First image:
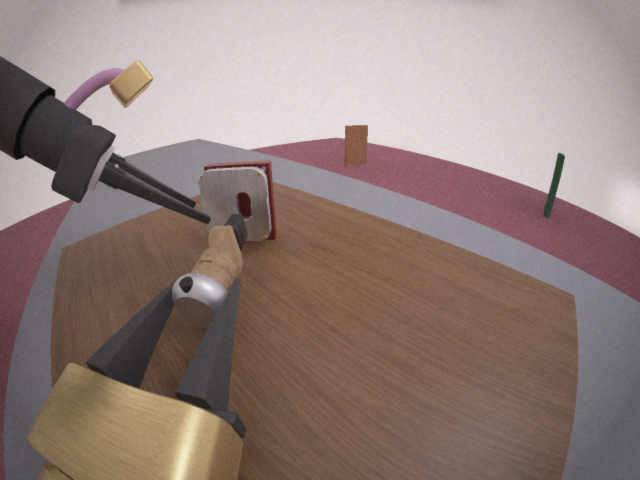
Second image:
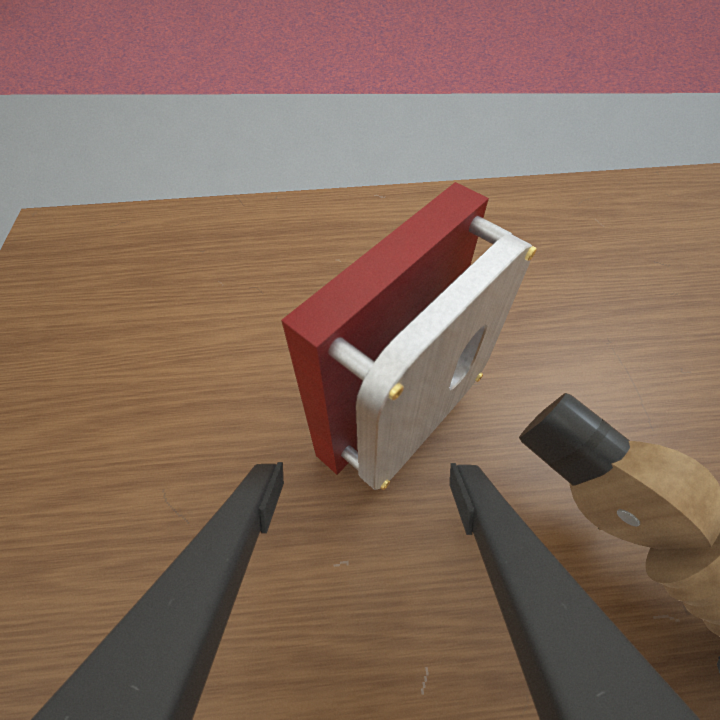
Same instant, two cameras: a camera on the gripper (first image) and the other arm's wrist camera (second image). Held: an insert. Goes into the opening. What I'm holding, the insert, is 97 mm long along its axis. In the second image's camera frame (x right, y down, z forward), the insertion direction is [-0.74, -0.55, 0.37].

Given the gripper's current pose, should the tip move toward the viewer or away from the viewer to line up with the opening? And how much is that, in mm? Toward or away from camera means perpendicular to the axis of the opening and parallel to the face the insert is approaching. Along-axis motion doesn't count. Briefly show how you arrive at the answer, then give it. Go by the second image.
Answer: The second image: tip at (540, 416), opening at (467, 359)
The first image: tip at (238, 226), opening at (243, 206)
Let g be the gap along the axis, d the offset away from the second image's camera, and s the offset downward in the second image
s ≈ 2.2 mm
In the second image it looks 28.7 mm out along the axis: 0.98 g + 0.19 d = 28.7
In the first image it looks 6.3 mm across the axis (right is positive): 0.96 d - 0.29 s = 6.3
Solving: g = 27.9 mm, d = 7.2 mm
So: 7.2 mm toward
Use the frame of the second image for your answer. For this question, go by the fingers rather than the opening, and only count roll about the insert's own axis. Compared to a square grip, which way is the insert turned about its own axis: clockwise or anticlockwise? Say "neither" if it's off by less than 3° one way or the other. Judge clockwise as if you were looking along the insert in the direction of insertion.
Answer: anticlockwise
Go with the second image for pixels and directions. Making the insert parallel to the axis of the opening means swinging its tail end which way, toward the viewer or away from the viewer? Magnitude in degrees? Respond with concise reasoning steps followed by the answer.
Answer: Tip at (540, 416)
50 mm back along its center line: (687, 536)
If it were straight, that would be at (705, 526)
The difference has a component of 6.1 px away from the viewer
At about 1.46 px/mm, that's 6.1 / 1.46 = 4.2 mm
Its tail end leans asin(4.2 / 50) = 5° that way, so its tip points toward the viewer
So: 5° toward
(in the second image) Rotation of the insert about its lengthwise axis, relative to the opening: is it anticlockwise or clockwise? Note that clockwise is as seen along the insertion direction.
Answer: anticlockwise
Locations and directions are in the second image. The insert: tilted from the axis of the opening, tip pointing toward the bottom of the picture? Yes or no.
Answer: no
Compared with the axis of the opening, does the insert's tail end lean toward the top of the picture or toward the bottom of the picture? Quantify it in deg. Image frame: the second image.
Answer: 6° down
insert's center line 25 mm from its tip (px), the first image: (230, 243)
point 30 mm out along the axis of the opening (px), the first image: (234, 219)
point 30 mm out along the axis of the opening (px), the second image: (551, 415)
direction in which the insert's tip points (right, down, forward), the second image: [-0.71, -0.64, 0.28]
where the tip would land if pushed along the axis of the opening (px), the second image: (467, 367)
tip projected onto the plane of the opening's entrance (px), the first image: (246, 213)
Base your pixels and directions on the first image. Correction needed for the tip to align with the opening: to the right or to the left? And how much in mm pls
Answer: 2.2 mm left
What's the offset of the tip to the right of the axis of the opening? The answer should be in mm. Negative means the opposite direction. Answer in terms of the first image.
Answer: 2.2
